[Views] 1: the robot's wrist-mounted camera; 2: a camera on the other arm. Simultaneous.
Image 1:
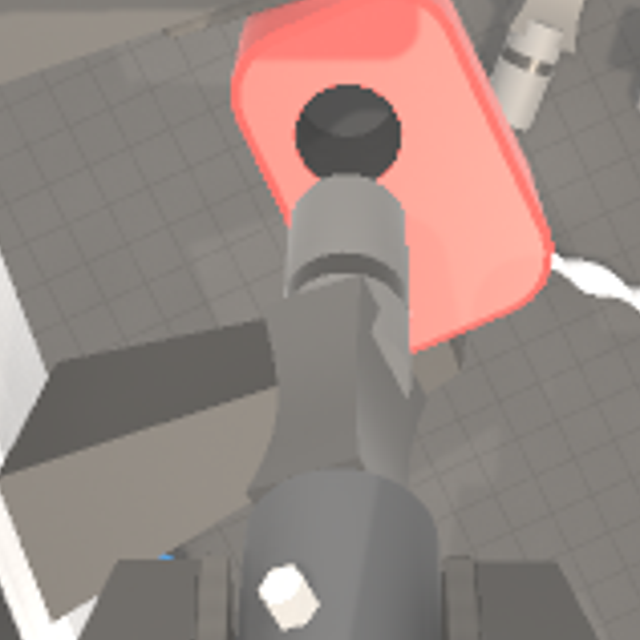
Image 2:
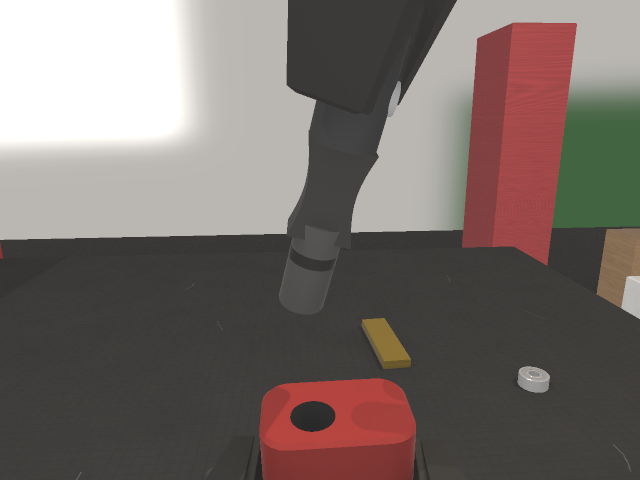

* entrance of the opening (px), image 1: [348, 136]
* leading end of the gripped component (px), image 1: [348, 221]
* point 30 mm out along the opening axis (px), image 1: [350, 245]
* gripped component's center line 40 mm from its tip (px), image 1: [340, 593]
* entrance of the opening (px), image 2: [312, 415]
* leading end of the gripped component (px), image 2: [300, 301]
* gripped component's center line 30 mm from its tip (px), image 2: [334, 172]
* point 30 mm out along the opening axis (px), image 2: [309, 301]
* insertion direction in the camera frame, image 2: [0.02, 0.95, 0.32]
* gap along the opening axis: 29.7 mm
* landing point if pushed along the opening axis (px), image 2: [304, 414]
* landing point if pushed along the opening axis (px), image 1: [346, 116]
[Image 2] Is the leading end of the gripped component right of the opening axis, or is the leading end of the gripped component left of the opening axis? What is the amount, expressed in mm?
left, 1.9 mm
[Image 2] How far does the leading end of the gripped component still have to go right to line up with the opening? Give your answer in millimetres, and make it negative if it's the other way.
1.9
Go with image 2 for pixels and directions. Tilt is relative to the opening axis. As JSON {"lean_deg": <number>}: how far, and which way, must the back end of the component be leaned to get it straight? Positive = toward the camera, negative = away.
{"lean_deg": -8}
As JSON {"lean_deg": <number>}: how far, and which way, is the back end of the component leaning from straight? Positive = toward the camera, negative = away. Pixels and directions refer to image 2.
{"lean_deg": 8}
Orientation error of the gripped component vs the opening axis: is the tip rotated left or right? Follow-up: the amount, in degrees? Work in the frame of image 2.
left, 14 deg
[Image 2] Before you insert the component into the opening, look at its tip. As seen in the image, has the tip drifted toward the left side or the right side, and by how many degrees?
The left side, 14 degrees
